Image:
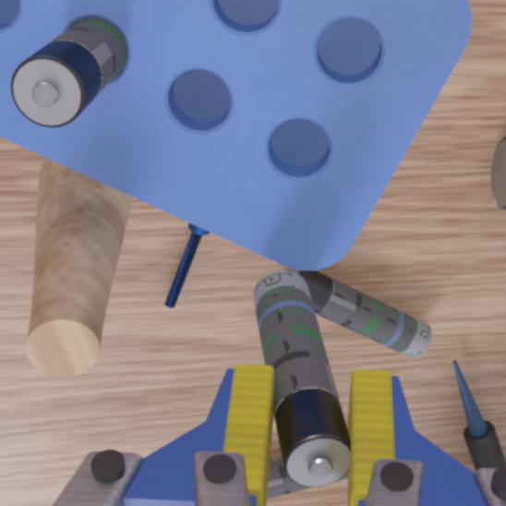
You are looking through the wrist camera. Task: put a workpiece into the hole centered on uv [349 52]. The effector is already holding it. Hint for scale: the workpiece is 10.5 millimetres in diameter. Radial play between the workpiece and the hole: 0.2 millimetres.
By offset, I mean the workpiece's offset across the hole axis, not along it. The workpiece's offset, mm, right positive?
-9 mm

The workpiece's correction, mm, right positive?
9 mm

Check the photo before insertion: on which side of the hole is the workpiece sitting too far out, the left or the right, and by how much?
The left, 9 mm

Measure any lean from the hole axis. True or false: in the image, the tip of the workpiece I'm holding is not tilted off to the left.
False

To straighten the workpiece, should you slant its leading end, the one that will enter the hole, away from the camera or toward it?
away

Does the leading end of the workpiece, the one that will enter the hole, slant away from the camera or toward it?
toward

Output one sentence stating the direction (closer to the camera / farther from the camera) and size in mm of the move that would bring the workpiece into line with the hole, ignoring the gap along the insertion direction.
Move it 45 mm closer to the camera.

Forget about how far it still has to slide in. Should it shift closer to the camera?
Yes

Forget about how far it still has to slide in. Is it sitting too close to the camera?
No
